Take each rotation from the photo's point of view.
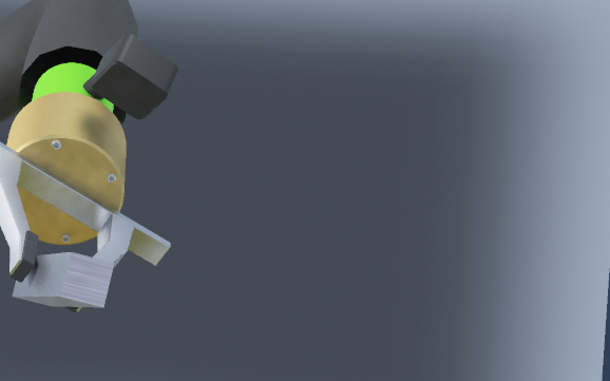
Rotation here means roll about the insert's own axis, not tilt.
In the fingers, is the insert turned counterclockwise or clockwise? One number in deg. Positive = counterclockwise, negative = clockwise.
+15
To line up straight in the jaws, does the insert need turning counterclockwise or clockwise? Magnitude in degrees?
clockwise, 15°
